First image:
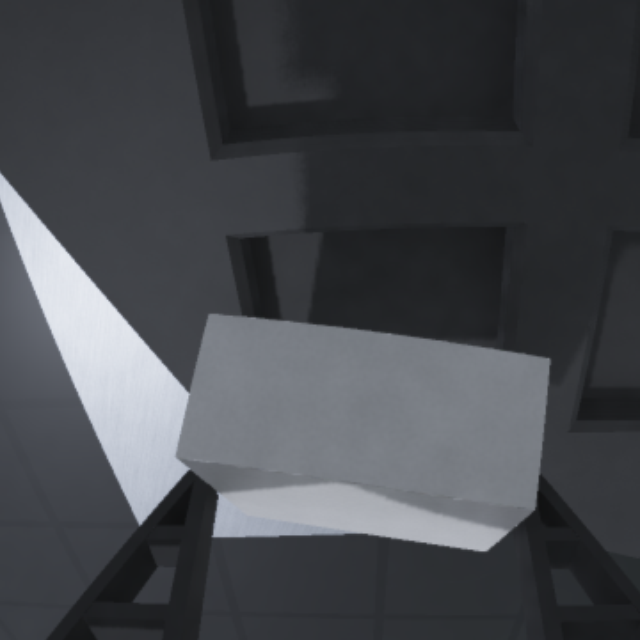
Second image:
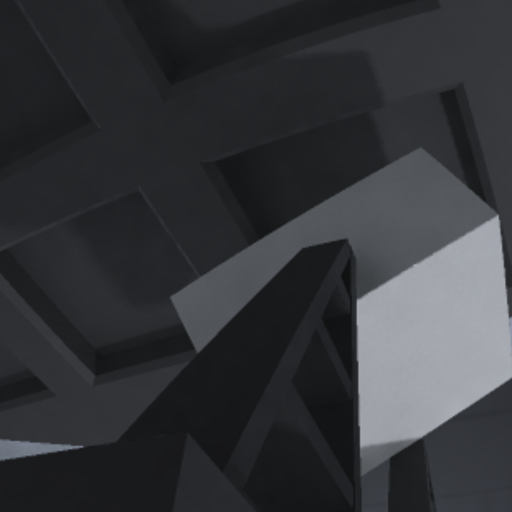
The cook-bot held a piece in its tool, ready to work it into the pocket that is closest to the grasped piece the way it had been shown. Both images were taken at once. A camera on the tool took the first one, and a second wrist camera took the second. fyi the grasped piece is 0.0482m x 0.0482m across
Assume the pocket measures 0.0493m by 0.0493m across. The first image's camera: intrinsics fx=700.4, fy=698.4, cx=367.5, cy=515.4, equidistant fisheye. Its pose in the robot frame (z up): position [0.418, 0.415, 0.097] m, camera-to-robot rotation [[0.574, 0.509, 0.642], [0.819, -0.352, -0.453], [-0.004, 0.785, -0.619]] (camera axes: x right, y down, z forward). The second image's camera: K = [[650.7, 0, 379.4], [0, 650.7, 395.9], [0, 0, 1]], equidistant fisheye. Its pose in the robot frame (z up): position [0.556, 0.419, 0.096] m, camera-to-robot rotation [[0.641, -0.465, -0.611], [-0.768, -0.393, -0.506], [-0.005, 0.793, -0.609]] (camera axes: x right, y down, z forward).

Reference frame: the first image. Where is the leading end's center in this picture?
(379, 389)
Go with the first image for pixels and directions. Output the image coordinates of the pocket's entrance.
(381, 342)
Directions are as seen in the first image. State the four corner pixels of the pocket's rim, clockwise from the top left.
(238, 243), (515, 232), (496, 427), (276, 434)
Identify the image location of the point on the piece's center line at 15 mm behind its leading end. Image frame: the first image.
(365, 474)
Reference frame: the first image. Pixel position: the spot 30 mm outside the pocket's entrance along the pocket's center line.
(383, 451)
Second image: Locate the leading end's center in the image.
(336, 303)
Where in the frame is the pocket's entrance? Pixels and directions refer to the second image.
(369, 225)
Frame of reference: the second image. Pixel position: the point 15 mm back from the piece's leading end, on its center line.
(375, 356)
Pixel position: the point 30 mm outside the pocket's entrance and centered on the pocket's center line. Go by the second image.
(367, 327)
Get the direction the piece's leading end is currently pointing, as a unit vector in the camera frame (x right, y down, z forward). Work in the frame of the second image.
[-0.50, -0.70, 0.51]
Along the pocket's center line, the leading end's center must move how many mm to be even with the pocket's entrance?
21 mm
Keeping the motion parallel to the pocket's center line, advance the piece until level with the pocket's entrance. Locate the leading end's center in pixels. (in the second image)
(341, 233)
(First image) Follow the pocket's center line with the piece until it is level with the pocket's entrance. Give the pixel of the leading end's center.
(379, 316)
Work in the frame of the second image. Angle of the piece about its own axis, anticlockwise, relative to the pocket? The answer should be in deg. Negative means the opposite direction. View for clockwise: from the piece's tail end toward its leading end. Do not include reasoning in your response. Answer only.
-3.5
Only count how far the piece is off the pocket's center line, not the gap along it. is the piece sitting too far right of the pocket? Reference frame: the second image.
no
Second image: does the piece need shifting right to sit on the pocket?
yes
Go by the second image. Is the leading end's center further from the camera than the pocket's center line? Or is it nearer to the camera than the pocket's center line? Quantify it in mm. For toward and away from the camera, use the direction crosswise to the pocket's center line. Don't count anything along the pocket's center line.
3 mm further
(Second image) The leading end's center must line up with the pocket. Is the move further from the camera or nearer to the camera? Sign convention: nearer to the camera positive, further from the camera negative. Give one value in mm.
3
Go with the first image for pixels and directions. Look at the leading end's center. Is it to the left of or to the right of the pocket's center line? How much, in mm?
0 mm
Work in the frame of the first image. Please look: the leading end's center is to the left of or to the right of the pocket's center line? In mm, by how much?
0 mm
